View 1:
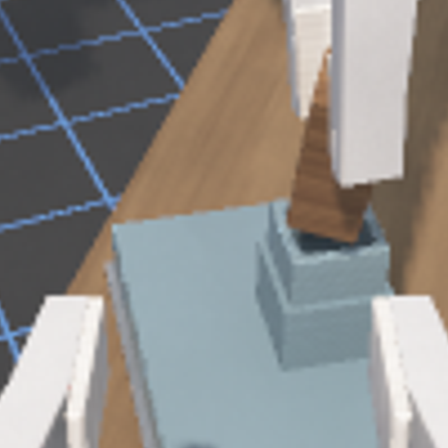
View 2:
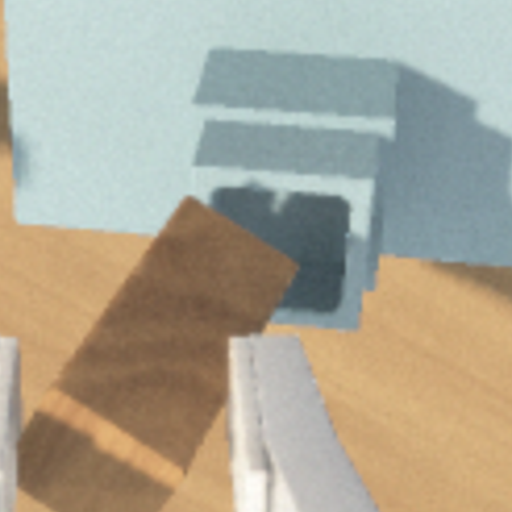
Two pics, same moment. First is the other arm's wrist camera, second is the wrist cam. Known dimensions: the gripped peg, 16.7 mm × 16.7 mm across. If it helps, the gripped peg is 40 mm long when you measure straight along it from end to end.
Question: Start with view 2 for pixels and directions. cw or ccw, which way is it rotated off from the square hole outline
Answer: cw

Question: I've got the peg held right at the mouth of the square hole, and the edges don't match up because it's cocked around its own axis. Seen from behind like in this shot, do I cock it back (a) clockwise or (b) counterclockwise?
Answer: b

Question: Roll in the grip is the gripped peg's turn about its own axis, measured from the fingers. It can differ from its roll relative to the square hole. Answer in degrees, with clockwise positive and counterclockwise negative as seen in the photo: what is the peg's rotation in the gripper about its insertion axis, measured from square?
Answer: +25°

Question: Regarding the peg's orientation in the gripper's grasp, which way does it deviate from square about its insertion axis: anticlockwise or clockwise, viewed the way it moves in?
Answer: Clockwise

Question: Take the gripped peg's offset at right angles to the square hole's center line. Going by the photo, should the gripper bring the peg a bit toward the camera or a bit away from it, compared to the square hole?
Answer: A bit away from the camera, 2.1 mm.

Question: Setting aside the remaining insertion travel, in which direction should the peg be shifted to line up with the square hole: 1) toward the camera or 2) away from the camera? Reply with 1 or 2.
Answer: 2

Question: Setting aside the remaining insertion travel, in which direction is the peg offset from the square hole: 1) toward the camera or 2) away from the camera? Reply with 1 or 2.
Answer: 1

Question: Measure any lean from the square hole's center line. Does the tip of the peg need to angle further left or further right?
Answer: Further left

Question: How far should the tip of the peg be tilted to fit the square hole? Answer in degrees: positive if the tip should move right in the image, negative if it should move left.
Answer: -12°

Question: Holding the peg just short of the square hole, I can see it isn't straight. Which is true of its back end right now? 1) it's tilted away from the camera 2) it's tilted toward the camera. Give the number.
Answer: 1

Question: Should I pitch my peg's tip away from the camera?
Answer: Yes.

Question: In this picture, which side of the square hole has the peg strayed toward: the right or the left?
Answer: It has strayed toward the left.

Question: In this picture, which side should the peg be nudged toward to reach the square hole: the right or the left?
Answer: It should be nudged toward the right.
